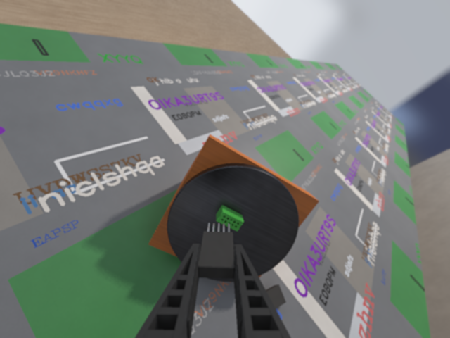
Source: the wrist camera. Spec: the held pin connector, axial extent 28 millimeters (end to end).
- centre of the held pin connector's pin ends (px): [218, 226]
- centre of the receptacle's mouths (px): [230, 221]
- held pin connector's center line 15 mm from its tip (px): [217, 248]
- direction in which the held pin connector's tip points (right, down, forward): [0.01, -0.37, 0.93]
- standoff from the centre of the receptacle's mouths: 1.94 cm
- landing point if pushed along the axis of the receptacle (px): [218, 208]

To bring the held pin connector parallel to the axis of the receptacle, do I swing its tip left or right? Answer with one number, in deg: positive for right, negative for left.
-4.0

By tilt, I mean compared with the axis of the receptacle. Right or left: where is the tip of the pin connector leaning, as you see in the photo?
right

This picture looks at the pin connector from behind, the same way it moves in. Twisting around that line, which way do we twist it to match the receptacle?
Clockwise.

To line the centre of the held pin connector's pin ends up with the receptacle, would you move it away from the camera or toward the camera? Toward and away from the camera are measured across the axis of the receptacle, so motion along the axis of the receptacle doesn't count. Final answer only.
away

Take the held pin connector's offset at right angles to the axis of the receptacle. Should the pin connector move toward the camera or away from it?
away

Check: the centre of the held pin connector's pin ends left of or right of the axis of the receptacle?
left

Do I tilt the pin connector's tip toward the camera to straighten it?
No.
